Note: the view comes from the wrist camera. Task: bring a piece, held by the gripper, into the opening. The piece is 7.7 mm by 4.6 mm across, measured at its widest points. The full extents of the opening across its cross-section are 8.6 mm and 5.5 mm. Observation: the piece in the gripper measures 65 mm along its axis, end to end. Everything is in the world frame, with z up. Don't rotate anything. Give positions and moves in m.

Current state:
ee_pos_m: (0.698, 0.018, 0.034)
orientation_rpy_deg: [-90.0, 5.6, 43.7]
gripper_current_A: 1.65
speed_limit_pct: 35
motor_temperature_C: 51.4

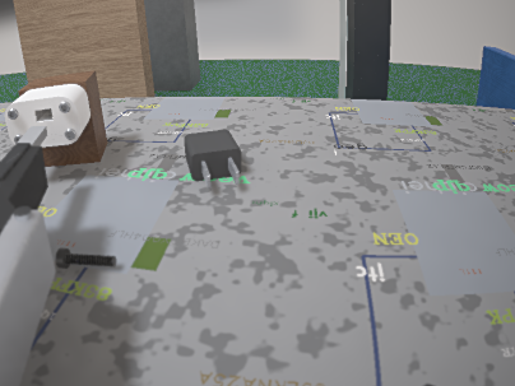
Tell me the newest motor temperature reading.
51.4 C
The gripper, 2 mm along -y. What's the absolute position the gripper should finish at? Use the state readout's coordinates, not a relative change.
(0.698, 0.016, 0.034)
